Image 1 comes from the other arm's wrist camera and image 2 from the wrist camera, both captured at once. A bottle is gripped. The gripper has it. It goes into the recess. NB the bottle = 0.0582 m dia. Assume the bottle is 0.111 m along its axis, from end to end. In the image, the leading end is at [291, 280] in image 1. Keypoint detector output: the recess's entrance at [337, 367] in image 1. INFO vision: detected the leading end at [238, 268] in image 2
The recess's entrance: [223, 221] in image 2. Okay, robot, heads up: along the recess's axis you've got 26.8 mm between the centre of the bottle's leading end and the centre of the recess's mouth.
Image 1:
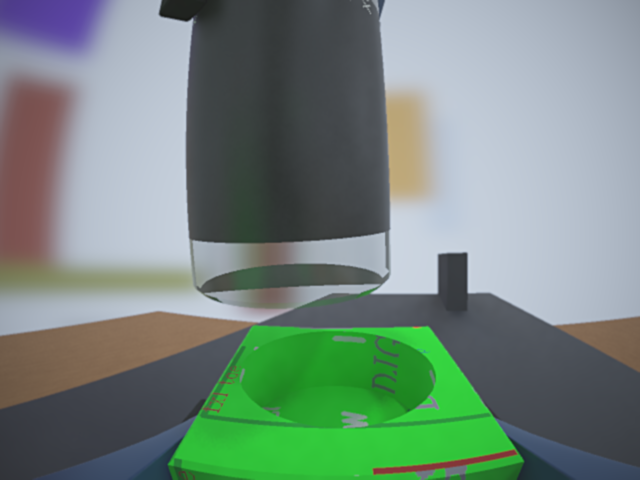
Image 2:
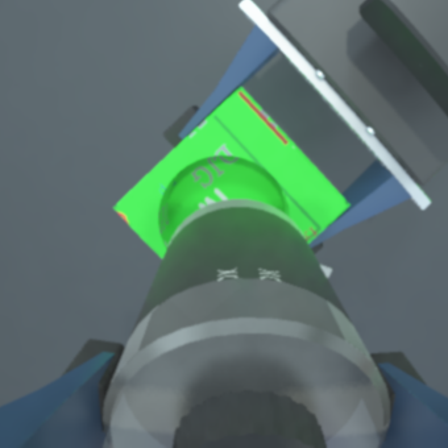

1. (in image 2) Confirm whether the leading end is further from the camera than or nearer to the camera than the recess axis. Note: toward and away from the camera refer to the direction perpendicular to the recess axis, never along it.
Further
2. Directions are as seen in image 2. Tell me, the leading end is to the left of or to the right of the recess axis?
Right
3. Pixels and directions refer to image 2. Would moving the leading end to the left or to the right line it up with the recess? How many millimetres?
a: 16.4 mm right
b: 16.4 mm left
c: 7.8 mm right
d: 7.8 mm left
d
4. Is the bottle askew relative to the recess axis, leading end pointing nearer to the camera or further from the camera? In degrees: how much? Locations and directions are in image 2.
2° nearer
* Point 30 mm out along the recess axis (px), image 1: [339, 273]
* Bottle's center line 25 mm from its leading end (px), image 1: [288, 195]
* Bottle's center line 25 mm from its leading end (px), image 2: [239, 294]
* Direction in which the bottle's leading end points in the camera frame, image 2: [-0.04, -0.06, 1.00]
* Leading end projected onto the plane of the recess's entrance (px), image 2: [238, 248]
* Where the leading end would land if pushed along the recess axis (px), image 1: [293, 360]
